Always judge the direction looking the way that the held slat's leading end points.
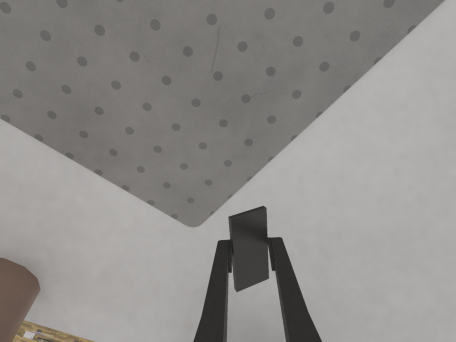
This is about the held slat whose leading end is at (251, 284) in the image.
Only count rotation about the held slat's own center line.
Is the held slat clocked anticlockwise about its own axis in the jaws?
Yes
